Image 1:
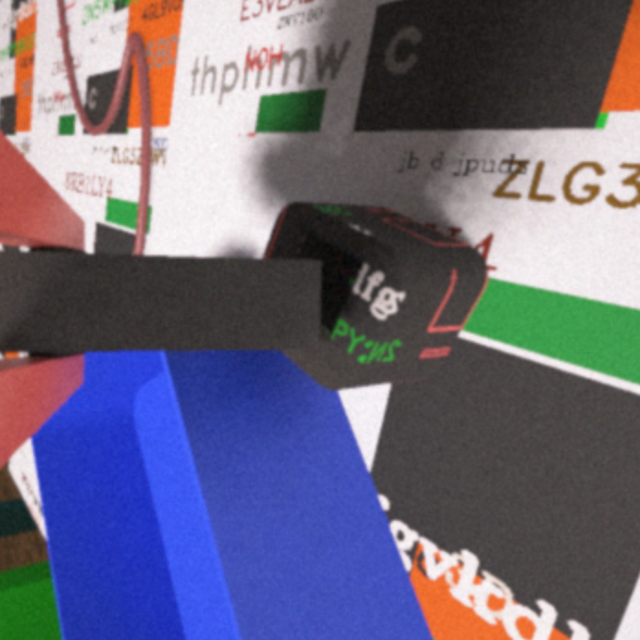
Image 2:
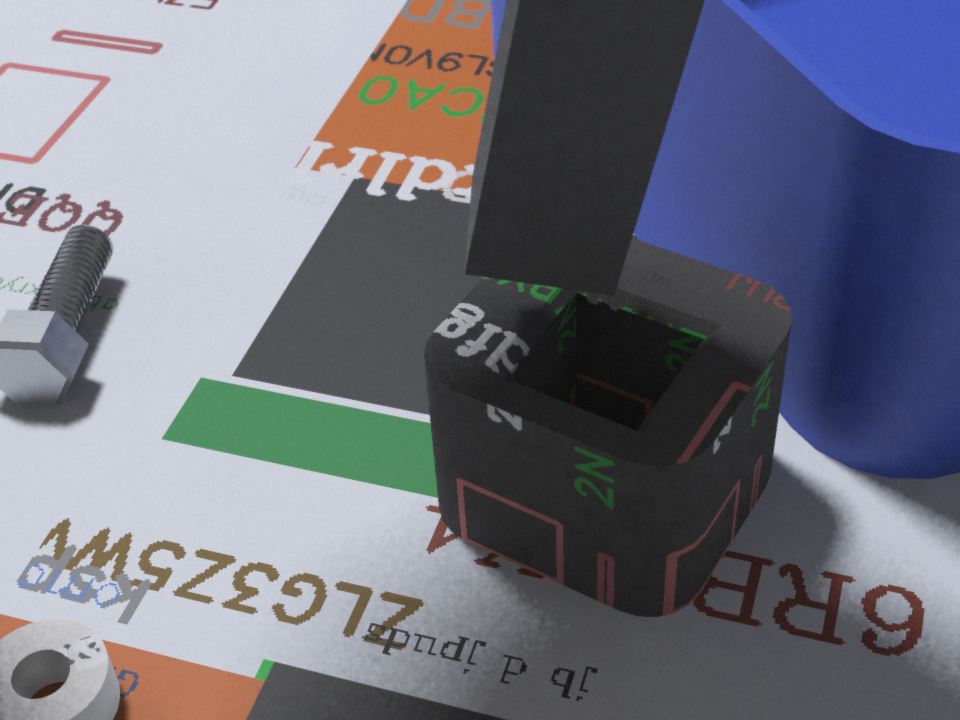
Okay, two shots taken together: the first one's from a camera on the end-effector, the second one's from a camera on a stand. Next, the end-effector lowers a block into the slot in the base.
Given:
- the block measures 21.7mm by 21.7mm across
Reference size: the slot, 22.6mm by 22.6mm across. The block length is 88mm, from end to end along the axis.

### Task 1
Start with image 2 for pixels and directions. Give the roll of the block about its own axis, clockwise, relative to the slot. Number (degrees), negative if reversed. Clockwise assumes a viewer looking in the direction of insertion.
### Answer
-29
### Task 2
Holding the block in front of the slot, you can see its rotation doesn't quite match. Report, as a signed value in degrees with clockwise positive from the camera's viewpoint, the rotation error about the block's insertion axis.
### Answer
-29 degrees
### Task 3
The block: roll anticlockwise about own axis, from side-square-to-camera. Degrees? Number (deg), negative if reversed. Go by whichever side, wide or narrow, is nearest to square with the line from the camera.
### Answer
8
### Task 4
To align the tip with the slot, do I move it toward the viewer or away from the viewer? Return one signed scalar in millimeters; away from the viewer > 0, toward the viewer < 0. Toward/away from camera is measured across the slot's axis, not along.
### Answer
-6.4
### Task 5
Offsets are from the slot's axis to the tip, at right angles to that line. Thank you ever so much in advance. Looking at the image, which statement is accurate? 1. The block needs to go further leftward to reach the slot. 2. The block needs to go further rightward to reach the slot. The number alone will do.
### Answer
2
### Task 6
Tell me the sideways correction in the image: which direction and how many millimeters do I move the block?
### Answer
Right, 9.7 mm
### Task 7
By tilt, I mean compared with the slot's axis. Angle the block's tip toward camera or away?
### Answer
toward
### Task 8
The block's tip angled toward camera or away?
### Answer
away
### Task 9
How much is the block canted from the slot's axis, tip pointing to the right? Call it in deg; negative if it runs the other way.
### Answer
-11
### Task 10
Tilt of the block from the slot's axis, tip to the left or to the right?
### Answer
left
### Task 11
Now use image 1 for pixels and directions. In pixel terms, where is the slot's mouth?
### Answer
(313, 280)
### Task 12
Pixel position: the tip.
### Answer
(296, 304)
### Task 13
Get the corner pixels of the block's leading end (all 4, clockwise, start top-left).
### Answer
(275, 268), (321, 263), (320, 346), (274, 340)
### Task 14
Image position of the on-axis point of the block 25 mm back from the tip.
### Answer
(208, 303)
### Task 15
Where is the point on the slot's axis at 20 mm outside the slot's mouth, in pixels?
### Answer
(260, 281)
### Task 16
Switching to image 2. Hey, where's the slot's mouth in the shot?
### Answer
(605, 348)
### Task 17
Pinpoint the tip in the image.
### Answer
(540, 237)
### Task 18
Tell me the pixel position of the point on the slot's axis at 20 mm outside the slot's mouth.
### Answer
(606, 246)
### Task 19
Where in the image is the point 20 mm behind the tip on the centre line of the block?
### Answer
(566, 130)
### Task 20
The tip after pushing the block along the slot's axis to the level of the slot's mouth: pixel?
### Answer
(542, 320)
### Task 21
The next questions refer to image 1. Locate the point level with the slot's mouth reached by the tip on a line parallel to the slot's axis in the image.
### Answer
(341, 302)
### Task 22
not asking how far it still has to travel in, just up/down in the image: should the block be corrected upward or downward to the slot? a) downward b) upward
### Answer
b
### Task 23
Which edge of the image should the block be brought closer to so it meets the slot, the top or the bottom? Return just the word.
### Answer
top
